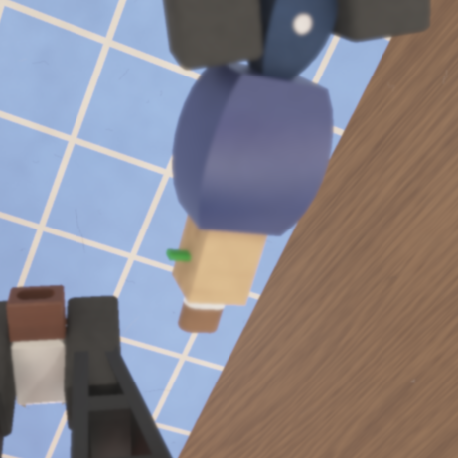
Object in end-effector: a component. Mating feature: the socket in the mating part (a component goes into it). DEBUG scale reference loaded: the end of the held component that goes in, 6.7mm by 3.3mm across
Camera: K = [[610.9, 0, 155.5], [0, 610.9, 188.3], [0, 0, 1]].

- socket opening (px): (35, 294)
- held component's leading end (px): (197, 326)
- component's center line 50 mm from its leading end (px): (289, 8)
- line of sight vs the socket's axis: 59°
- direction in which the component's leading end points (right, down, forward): [-0.22, 0.91, 0.34]
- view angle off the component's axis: 59°
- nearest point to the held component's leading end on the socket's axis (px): (34, 276)
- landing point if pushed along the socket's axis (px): (196, 346)
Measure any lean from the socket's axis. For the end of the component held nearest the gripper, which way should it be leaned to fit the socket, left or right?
left
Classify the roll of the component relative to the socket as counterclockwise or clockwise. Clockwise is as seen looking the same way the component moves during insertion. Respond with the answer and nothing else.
counterclockwise
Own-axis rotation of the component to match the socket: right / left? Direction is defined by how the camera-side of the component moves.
left
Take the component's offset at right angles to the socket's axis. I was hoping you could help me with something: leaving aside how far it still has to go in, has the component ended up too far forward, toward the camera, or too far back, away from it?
forward
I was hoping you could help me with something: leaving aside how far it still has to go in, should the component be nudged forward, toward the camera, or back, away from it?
back
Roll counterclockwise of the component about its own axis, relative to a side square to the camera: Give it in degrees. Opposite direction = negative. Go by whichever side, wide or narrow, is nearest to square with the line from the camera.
29
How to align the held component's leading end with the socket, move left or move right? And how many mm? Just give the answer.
left, 27.4 mm
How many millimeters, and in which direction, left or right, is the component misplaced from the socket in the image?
27.4 mm, right
